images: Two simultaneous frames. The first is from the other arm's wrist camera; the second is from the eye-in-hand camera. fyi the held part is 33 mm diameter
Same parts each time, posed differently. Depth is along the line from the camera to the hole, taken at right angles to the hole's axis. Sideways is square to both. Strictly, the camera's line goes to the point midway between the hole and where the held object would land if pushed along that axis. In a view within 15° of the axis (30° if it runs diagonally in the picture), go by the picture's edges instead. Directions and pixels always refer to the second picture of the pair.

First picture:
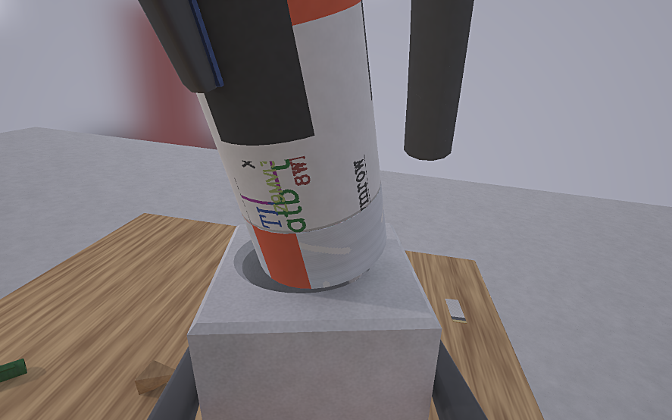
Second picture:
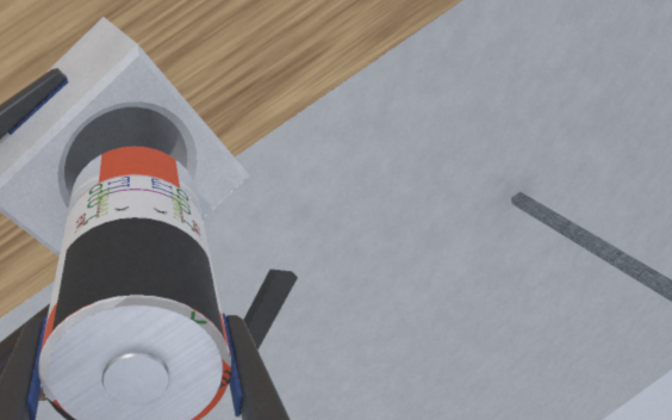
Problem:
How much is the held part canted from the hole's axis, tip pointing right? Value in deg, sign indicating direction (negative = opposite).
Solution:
14

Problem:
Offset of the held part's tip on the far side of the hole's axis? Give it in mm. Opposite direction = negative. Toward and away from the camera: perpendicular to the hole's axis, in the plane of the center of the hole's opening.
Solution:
6

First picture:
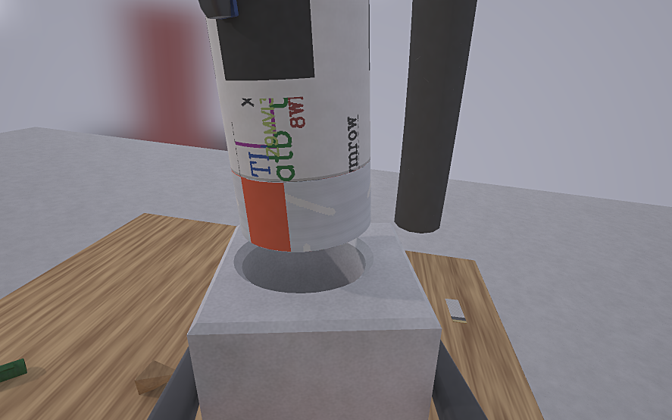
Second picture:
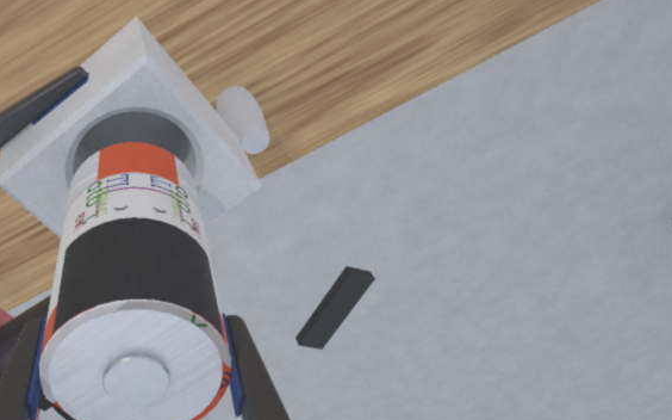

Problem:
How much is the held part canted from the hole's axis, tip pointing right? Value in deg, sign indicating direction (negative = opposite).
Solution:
3

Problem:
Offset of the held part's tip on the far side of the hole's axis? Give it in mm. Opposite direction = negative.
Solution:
2

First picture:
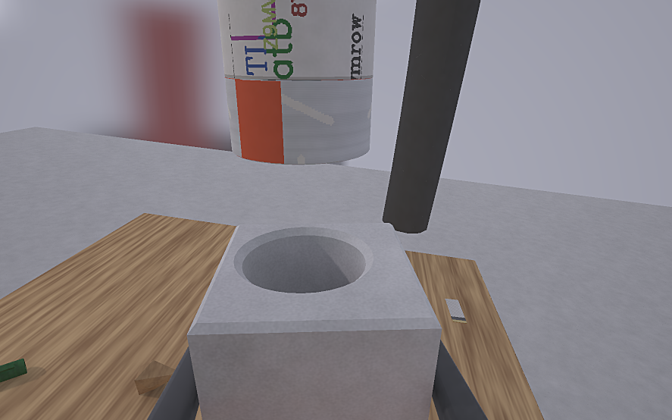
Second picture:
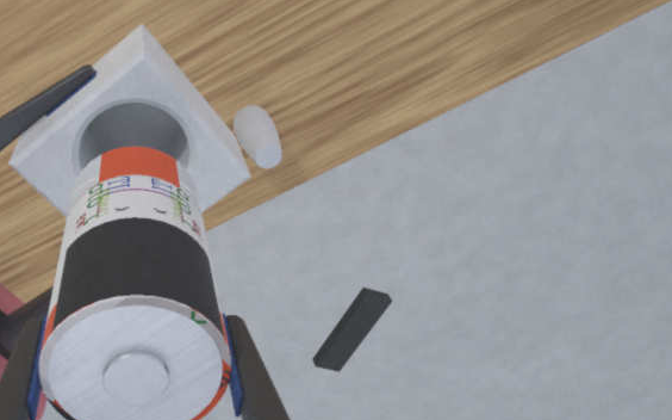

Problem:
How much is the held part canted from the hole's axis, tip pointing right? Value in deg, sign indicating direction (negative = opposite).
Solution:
0

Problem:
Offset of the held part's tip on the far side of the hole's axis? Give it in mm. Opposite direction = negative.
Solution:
0
